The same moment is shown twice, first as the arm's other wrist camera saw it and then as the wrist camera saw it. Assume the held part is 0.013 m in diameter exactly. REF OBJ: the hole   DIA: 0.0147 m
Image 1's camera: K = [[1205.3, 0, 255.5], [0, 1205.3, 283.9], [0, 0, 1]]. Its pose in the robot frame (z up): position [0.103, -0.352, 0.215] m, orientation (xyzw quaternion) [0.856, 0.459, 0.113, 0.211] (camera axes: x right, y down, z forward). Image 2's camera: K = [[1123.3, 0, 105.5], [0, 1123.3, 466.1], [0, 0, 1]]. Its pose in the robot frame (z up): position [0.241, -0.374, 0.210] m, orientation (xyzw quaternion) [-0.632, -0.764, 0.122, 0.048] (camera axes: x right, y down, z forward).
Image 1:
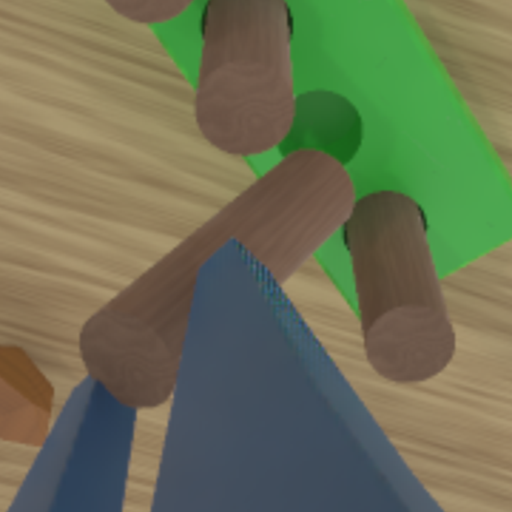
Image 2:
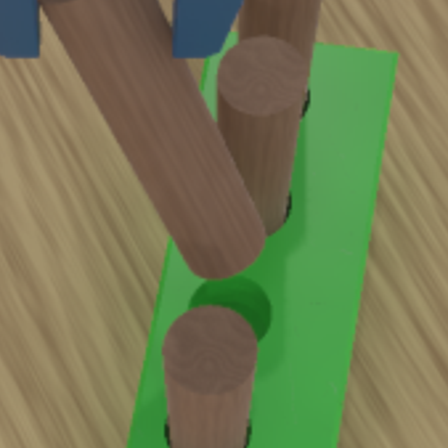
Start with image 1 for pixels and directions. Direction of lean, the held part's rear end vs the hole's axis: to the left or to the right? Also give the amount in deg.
Left, 27.2°
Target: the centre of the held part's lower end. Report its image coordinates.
[314, 190]
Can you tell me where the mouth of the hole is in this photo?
[318, 132]
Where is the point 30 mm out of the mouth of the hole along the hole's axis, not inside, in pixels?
[328, 206]
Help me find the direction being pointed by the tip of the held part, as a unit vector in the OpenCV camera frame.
[0.46, -0.44, 0.77]
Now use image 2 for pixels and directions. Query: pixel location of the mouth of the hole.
[229, 313]
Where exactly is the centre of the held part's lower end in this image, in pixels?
[225, 246]
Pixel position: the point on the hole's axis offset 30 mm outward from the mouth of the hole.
[234, 236]
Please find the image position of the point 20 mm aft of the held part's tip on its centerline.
[177, 153]
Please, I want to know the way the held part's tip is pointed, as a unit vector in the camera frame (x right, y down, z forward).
[0.42, 0.50, 0.76]
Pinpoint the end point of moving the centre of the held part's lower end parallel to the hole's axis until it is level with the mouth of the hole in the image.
[222, 307]
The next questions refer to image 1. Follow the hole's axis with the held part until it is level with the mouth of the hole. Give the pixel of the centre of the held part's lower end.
[308, 132]
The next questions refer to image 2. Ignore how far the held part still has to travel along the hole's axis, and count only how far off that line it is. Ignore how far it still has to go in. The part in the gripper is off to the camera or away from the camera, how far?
Away from the camera, 1.1 mm.
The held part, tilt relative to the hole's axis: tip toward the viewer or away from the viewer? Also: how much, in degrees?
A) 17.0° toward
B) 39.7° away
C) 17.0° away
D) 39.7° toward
A
